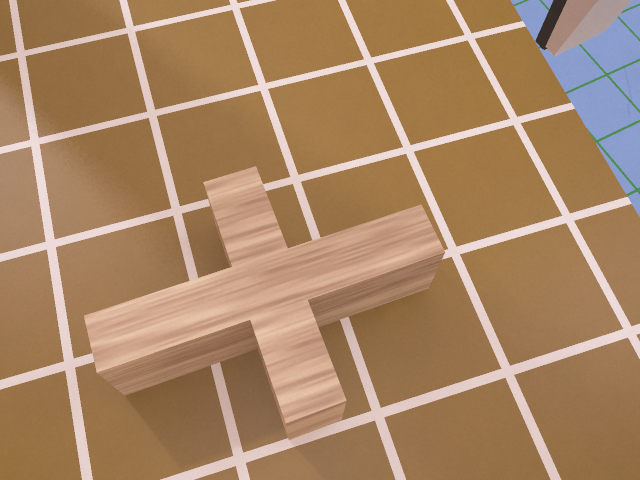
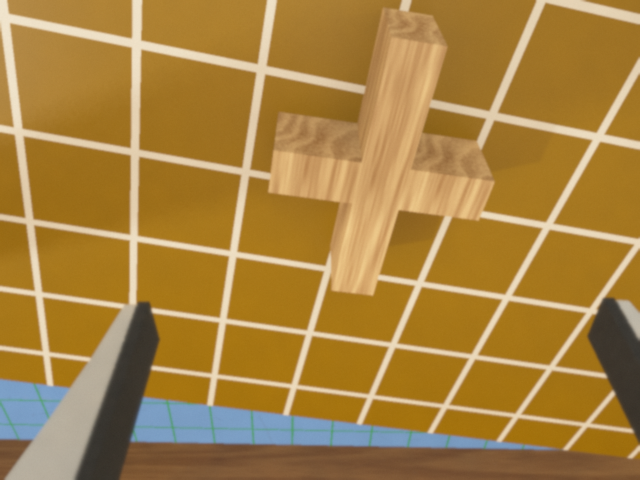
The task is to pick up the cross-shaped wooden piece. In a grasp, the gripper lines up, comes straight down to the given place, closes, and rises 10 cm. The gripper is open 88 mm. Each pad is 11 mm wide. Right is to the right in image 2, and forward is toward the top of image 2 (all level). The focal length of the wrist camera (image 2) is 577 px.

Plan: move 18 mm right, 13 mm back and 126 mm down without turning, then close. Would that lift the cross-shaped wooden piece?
Yes

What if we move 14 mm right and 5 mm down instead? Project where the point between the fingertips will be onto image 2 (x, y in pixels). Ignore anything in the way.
[441, 300]

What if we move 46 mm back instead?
[363, 446]
